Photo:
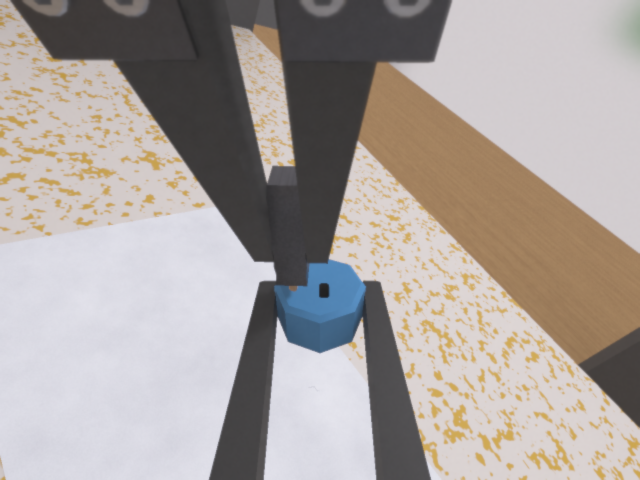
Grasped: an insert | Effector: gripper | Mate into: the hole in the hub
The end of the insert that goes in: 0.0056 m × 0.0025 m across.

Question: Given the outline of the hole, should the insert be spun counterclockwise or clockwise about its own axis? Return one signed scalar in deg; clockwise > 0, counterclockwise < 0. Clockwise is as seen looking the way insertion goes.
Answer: -2
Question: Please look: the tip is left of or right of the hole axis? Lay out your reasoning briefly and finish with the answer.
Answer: Tip at (294, 286), hole at (324, 290)
Gap along the axis ≈ 2.1 mm
Pushed straight in, it lands at (294, 290)
Its miss has a component of 29.7 px left
Scale that way ≈ 3.25 px/mm
Offset = 29.7 / 3.25 = 9.1 mm
Answer: Left
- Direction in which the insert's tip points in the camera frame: [0.00, 0.78, 0.63]
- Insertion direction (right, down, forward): [0.00, 0.79, 0.62]
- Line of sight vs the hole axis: 44°
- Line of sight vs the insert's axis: 44°
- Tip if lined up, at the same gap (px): (324, 285)
